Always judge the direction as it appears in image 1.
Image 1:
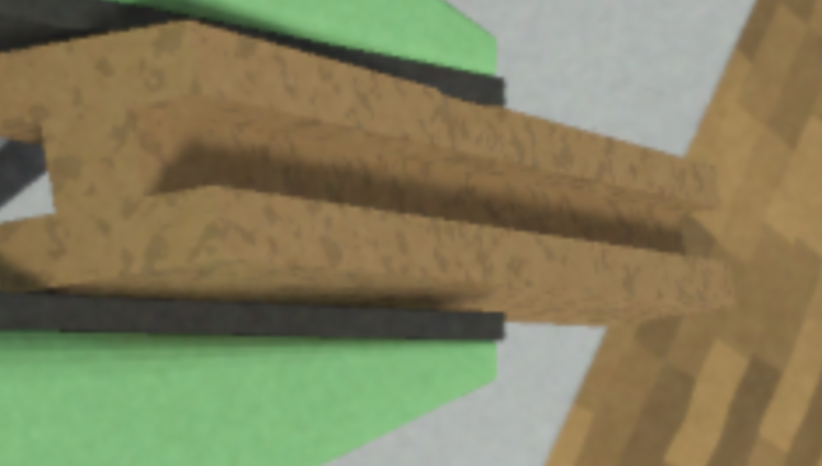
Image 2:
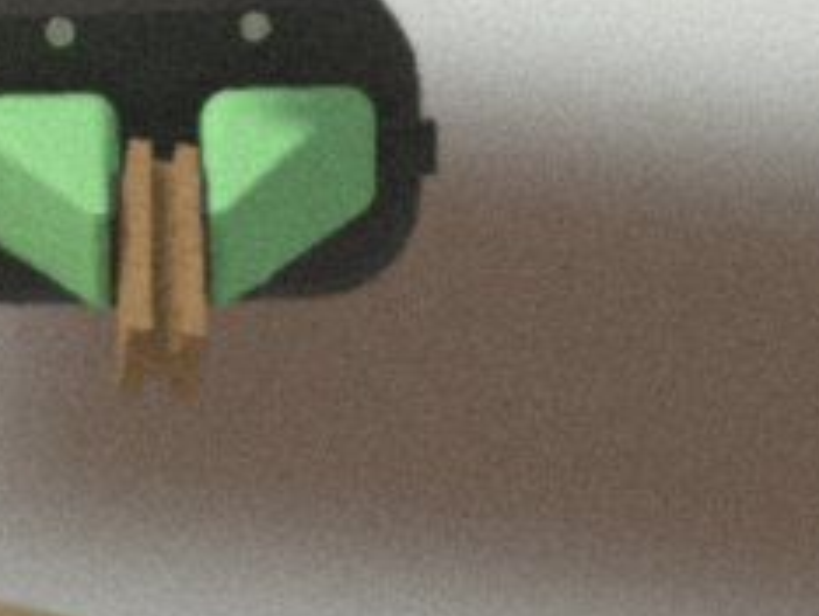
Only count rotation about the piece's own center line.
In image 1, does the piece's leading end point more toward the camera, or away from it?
Away

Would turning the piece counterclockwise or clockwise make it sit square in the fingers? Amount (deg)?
9° clockwise

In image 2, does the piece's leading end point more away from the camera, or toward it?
Toward
